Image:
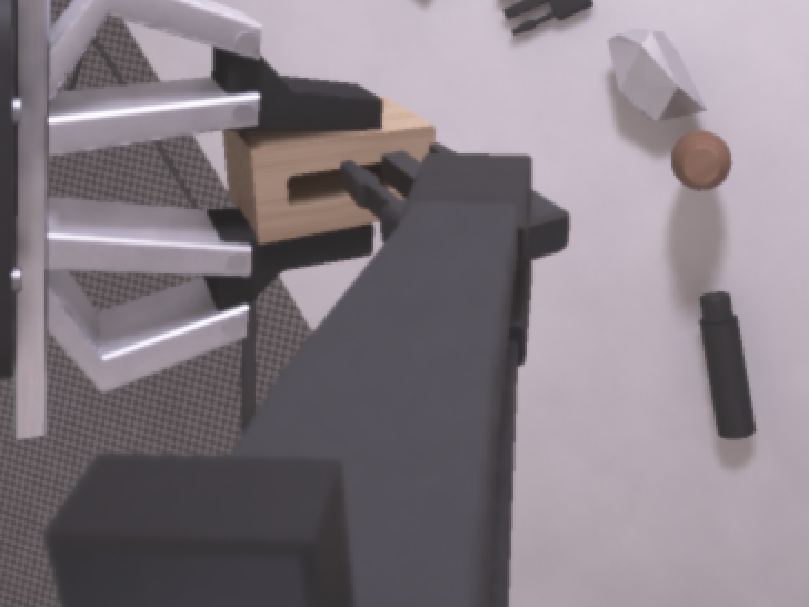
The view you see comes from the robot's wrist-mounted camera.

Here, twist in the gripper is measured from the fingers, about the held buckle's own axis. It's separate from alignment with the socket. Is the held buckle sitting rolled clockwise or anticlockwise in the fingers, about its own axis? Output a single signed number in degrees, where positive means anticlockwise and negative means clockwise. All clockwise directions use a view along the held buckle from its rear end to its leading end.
-3

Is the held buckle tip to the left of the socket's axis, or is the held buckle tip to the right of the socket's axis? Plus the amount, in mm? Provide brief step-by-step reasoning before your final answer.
Leading end at x=391, y=164, socket at x=350, y=182
Gap along the axis ≈ 7.7 mm
Pushed straight in, it lands at x=380, y=155
Its miss has a component of 31.7 px to the right
Scale that way ≈ 4.24 px/mm
Offset = 31.7 / 4.24 = 7.5 mm
Answer: 7.5 mm right

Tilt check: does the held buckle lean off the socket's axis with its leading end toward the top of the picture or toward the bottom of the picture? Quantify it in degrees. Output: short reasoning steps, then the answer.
Leading end at x=391, y=164
10 mm back along its center line: x=412, y=179
If it were straight, that would be at x=407, y=176
The difference has a component of 4.8 px toward the bottom of the picture
At about 4.43 px/mm, that's 4.8 / 4.43 = 1.1 mm
Its rear end leans asin(1.1 / 10) = 6° that way, so its leading end points toward the top of the picture
Answer: 6° up

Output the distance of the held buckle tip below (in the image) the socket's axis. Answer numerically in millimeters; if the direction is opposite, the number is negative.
-5.4
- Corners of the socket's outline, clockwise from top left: x=286, y=176, x=408, y=157, x=409, y=188, x=288, y=208
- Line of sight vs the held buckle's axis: 34°
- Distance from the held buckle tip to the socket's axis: 9.2 mm
